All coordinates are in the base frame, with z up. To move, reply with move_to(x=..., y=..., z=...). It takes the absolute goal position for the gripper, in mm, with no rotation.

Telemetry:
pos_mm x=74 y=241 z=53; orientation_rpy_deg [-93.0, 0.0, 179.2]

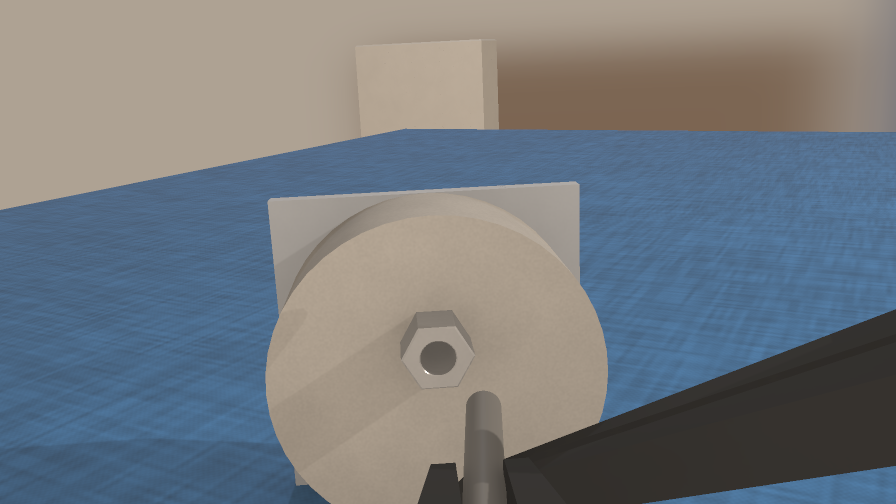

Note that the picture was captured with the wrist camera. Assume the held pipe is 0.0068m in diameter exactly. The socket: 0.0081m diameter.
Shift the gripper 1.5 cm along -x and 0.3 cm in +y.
move_to(x=59, y=244, z=53)
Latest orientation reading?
[-93.0, 0.0, 179.2]
